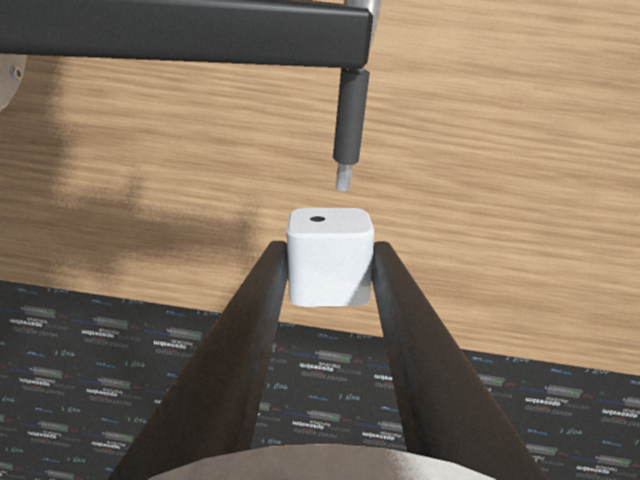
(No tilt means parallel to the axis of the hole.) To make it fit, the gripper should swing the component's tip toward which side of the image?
Right
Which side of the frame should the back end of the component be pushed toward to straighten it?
Left
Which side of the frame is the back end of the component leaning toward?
Right
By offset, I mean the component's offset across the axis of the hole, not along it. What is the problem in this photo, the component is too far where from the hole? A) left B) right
B
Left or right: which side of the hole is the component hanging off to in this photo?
right
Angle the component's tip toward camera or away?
toward
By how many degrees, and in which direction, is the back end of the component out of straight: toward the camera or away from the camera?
6°, toward the camera
